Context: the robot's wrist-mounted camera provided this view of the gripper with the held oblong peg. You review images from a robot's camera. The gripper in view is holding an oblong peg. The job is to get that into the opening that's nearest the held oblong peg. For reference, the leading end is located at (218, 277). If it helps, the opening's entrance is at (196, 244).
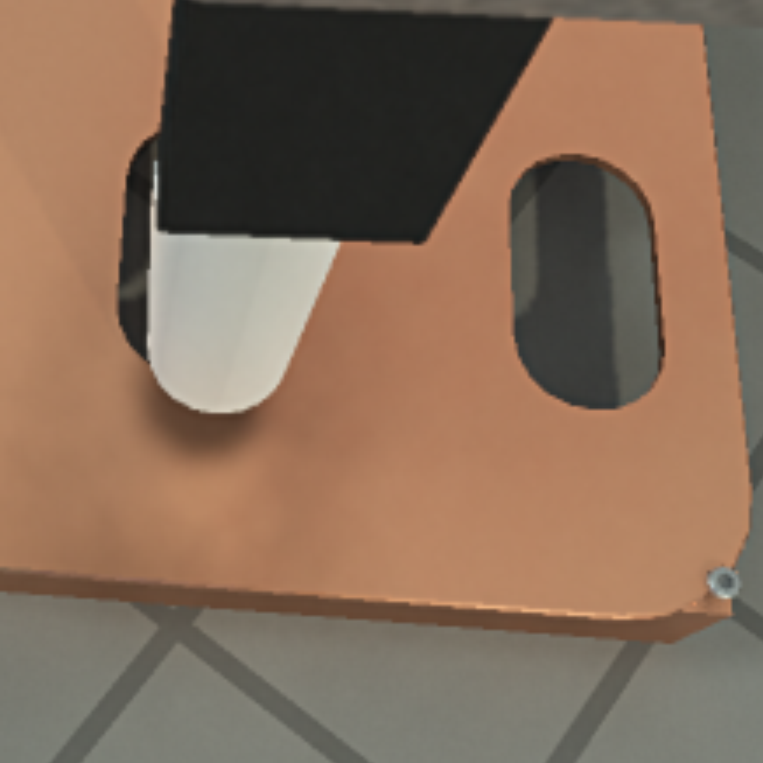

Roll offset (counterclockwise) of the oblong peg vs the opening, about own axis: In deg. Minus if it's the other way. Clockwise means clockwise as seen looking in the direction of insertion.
2
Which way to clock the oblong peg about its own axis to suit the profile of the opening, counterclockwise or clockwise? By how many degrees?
2° clockwise
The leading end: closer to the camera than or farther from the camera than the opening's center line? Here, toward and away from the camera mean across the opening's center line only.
Closer
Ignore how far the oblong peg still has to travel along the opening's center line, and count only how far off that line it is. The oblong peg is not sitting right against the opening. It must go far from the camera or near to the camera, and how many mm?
Far from the camera, by 9.5 mm.
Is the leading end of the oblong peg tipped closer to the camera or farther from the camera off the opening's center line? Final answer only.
Farther
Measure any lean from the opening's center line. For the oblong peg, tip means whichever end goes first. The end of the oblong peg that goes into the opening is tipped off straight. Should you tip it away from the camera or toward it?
toward
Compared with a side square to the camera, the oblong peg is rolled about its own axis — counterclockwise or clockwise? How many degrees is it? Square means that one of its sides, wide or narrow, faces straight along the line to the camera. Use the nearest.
12° counterclockwise
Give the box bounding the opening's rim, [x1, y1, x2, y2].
[117, 122, 273, 376]
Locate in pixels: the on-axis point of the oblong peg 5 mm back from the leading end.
(223, 259)
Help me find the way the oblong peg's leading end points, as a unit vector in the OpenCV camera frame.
[-0.03, 0.28, 0.96]
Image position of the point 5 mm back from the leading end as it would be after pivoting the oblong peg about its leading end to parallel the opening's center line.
(223, 257)
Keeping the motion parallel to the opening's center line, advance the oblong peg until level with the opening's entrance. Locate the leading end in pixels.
(210, 311)
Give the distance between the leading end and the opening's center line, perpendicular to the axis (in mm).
10.2
